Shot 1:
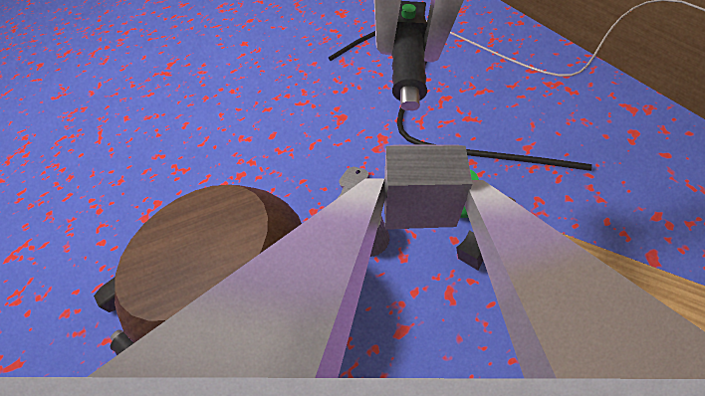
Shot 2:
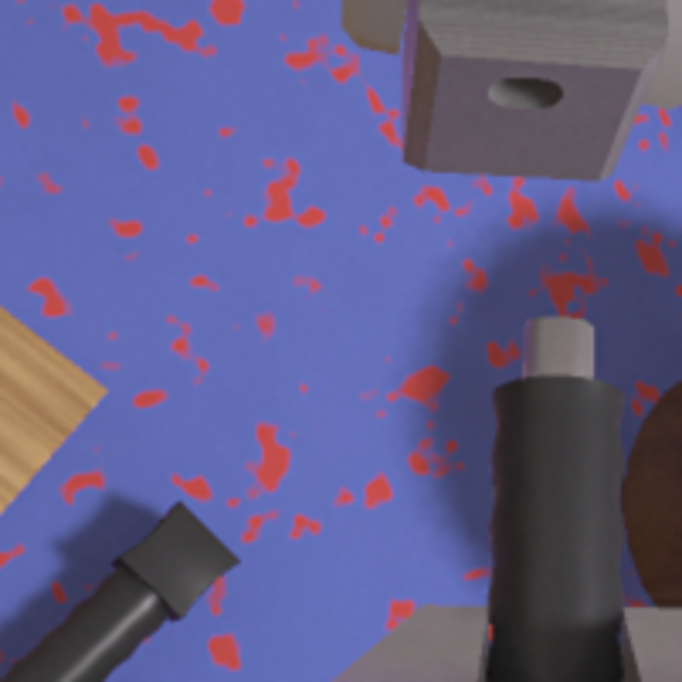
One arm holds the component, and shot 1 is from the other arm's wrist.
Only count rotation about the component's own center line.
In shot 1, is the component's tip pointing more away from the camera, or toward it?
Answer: toward
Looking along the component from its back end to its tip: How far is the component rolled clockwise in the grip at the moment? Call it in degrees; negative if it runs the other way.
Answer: +8
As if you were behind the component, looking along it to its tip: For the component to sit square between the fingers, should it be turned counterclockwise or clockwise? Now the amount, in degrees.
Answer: counterclockwise, 8 degrees
